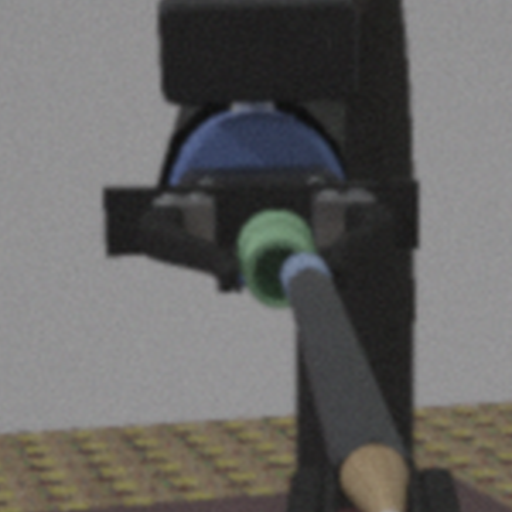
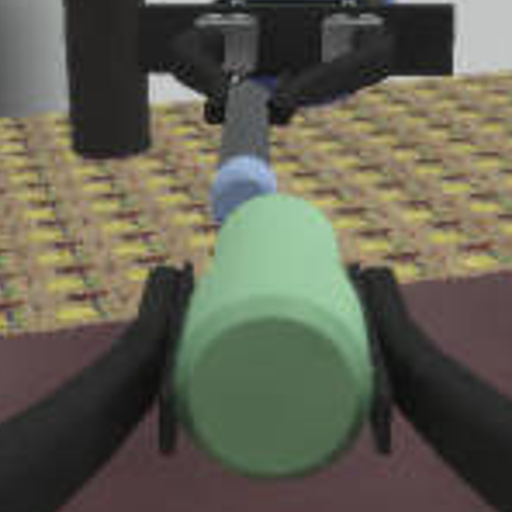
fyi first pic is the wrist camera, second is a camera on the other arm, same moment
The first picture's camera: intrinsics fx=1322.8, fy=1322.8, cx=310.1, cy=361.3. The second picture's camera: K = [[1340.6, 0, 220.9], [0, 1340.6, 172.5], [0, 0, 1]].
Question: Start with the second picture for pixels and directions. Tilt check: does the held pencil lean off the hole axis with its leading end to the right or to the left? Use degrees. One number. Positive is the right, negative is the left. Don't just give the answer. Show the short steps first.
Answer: Leading end at [244, 205]
50 mm back along its center line: [246, 147]
If it were straight, that would be at [253, 131]
The difference has a component of 6.6 px to the left
At about 5.89 px/mm, that's 6.6 / 5.89 = 1.1 mm
Its rear end leans asin(1.1 / 50) = 1° that way, so its leading end points to the right
So: 1

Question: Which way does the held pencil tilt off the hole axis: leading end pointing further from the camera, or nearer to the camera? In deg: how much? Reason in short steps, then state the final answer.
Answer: Leading end at [244, 205]
50 mm back along its center line: [246, 147]
If it were straight, that would be at [253, 131]
The difference has a component of 16.4 px further from the camera
At about 5.77 px/mm, that's 16.4 / 5.77 = 2.8 mm
Its rear end leans asin(2.8 / 50) = 3° that way, so its leading end points nearer to the camera
So: Nearer, 3 deg

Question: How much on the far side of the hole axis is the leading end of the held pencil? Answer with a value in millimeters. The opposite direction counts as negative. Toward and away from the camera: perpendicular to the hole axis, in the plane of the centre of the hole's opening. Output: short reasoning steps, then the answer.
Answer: Leading end at [244, 205], hole at [277, 254]
Gap along the axis ≈ 15.6 mm
Pushed straight in, it lands at [239, 237]
Its miss has a component of 13.5 px nearer to the camera
Scale that way ≈ 7.88 px/mm
Offset = 13.5 / 7.88 = 1.7 mm
So: -1.7
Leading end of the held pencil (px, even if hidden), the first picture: [304, 274]
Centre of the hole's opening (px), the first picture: [280, 274]
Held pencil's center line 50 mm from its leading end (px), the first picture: [325, 336]
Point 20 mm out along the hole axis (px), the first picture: [282, 289]
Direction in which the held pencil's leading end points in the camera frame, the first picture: [-0.07, -0.27, 0.96]
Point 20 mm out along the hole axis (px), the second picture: [278, 212]
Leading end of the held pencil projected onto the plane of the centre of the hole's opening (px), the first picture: [301, 263]
